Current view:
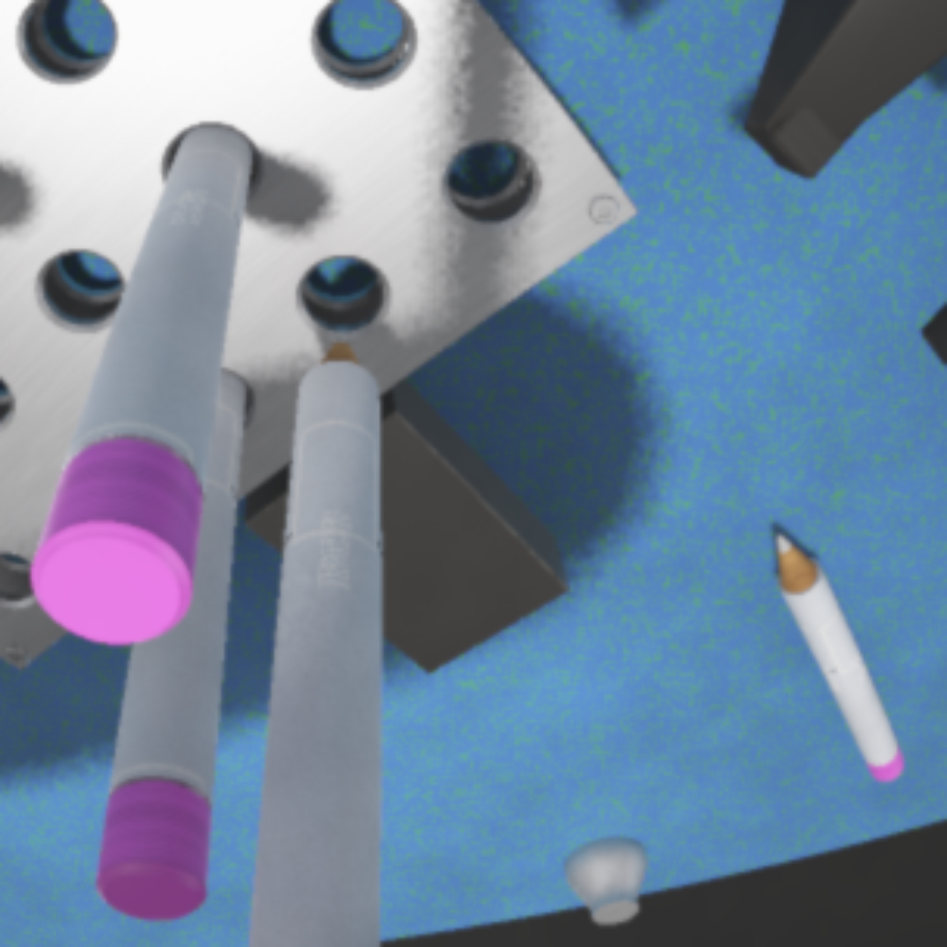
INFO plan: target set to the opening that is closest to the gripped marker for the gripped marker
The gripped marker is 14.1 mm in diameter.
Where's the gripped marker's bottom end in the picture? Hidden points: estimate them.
(341, 339)

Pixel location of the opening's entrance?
(343, 298)

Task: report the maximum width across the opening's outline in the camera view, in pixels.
83 px

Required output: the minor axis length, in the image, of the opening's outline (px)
74 px

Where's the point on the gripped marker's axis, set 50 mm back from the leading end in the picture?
(334, 511)

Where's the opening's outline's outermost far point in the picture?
(346, 334)

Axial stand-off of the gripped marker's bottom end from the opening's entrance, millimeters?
8 mm

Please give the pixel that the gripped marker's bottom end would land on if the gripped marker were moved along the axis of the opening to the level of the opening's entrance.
(339, 320)

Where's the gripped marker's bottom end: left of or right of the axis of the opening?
Left

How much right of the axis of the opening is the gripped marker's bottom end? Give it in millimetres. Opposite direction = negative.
-1

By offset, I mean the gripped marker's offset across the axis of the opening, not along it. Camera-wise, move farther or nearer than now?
Nearer

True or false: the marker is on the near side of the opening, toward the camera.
False

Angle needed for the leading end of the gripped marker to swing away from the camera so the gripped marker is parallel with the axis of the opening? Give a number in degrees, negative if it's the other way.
4

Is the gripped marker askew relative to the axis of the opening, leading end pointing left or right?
Right
